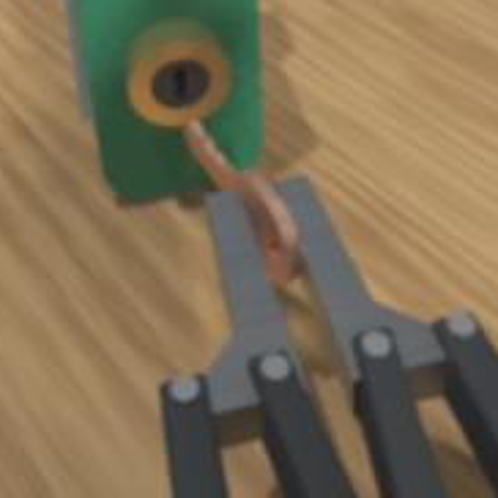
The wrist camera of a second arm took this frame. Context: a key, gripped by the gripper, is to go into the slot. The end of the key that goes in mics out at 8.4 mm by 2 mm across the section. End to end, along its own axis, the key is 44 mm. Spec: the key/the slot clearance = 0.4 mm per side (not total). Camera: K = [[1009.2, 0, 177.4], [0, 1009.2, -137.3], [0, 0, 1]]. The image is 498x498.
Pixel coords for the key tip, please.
(188, 126)

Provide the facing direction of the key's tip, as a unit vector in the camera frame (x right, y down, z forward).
[-0.44, -0.38, 0.81]

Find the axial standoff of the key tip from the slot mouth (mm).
8.0

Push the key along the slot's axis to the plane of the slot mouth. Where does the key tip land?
(181, 103)

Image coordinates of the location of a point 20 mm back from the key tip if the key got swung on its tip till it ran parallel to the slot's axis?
(207, 189)

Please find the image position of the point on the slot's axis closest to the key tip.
(187, 106)

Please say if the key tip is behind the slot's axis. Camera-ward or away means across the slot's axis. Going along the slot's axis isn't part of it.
yes

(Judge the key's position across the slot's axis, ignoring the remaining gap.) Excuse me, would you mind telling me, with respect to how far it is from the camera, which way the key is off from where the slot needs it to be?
Too far from the camera
